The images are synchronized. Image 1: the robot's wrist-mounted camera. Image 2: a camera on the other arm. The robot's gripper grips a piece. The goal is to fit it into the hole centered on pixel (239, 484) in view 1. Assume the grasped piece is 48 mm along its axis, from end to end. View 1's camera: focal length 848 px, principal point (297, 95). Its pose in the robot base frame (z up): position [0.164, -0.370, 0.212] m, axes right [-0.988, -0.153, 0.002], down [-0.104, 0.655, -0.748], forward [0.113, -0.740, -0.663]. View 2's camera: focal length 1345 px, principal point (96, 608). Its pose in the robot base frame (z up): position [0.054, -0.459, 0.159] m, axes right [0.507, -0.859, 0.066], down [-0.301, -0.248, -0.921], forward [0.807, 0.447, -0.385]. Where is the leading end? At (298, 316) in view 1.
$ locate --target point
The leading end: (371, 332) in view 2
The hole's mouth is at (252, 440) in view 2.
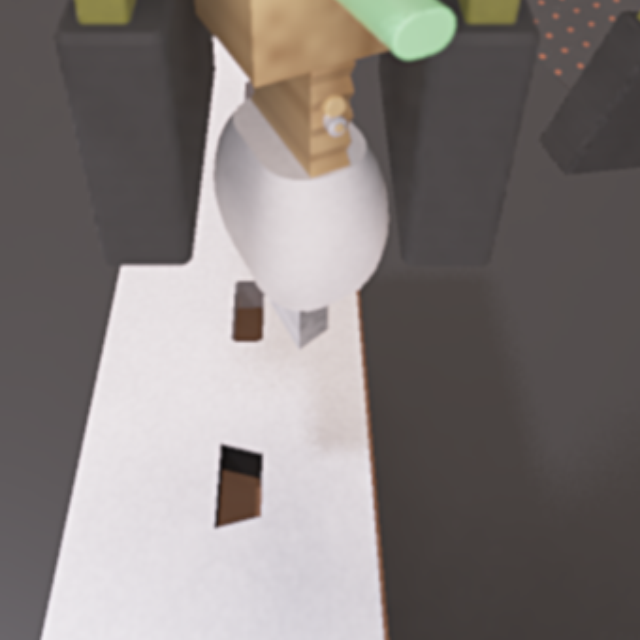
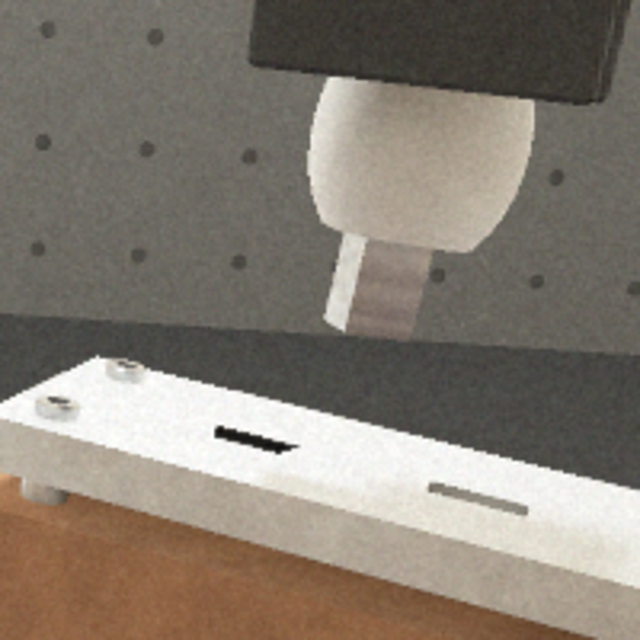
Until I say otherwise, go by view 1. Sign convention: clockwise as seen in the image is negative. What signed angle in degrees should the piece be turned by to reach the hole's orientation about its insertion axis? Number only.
-26.0

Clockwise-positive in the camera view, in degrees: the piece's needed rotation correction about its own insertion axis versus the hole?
26.0°

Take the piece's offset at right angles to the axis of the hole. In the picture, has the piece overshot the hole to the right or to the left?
It has overshot to the right.

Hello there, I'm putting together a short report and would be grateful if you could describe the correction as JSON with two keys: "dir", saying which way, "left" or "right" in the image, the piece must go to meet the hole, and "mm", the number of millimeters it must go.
{"dir": "left", "mm": 6.5}

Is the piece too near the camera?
No

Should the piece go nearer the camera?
Yes
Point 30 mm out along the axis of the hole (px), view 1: (225, 289)
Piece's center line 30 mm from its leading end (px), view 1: (298, 74)
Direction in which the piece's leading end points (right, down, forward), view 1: [0.00, 0.81, 0.58]
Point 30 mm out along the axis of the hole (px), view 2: (317, 126)
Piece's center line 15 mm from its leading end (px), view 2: (414, 159)
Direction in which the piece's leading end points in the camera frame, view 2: [-0.16, 0.90, 0.41]
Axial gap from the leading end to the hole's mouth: 14.2 mm
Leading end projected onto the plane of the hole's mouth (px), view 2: (335, 481)
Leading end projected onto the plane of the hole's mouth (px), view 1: (297, 399)
